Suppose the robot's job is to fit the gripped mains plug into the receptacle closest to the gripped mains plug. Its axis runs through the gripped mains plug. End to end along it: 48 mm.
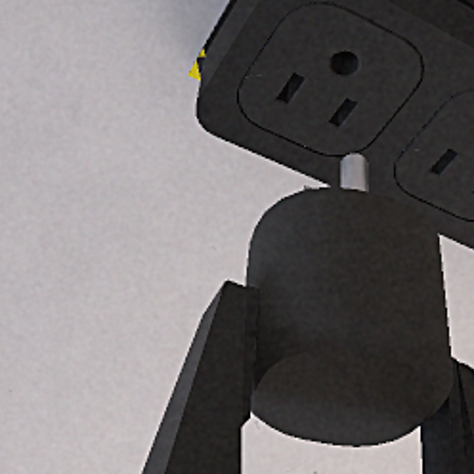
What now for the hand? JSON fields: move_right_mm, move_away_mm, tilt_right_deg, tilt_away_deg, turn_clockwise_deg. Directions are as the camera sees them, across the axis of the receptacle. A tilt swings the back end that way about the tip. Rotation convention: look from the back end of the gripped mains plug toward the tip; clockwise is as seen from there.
{"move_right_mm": -2.2, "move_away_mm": -2.4, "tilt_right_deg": 1, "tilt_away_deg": 0, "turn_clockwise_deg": 13}
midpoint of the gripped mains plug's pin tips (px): (344, 185)
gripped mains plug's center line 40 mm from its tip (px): (344, 360)
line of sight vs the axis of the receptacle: 35.0°
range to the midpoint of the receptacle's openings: 17.8 cm
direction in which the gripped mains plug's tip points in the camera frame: [0.00, -0.75, 0.66]
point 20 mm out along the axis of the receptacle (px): (330, 144)
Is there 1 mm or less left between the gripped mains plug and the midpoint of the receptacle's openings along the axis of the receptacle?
no
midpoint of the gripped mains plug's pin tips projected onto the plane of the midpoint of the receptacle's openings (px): (340, 93)
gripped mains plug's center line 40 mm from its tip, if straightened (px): (350, 361)
